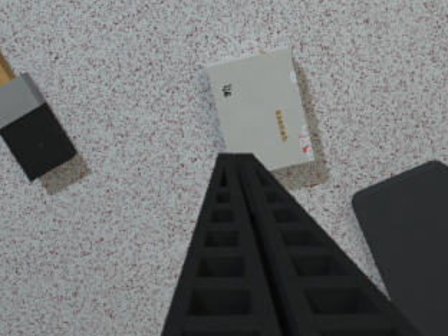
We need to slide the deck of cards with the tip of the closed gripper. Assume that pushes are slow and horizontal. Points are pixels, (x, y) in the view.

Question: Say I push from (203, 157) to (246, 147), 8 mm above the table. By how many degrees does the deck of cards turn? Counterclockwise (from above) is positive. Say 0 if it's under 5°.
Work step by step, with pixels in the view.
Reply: In the view, it goes mostly right.
The center of mass is at (259, 111).
The push's line passes below the center of mass.
Pushing right, below the center of mass, turns it counterclockwise.
Answer: 18
